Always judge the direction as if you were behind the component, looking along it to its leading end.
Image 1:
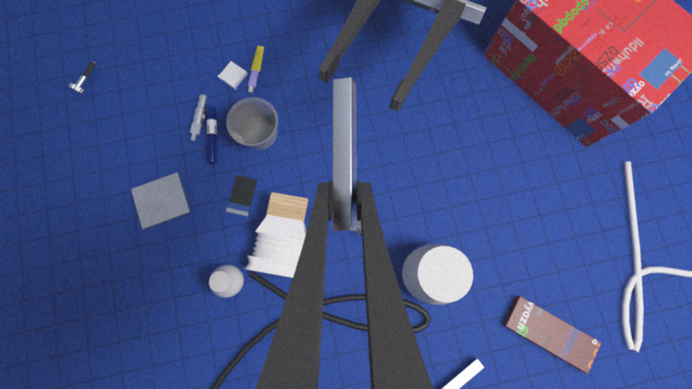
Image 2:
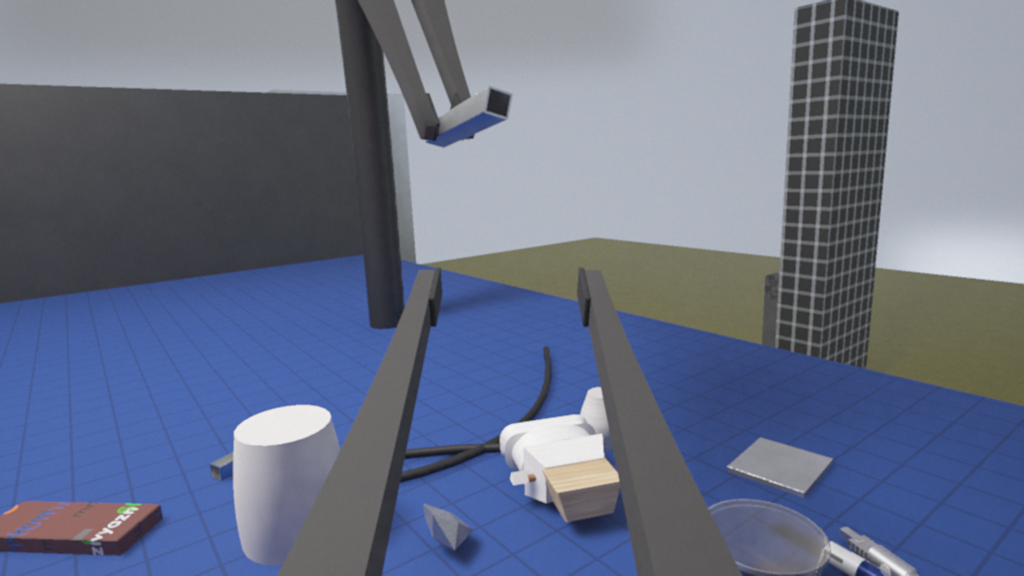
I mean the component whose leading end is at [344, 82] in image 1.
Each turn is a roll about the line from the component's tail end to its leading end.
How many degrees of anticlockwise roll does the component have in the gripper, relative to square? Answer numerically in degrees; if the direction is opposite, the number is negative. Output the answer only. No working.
16
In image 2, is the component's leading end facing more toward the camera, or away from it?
toward
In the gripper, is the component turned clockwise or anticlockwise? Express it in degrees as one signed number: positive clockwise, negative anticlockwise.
-16
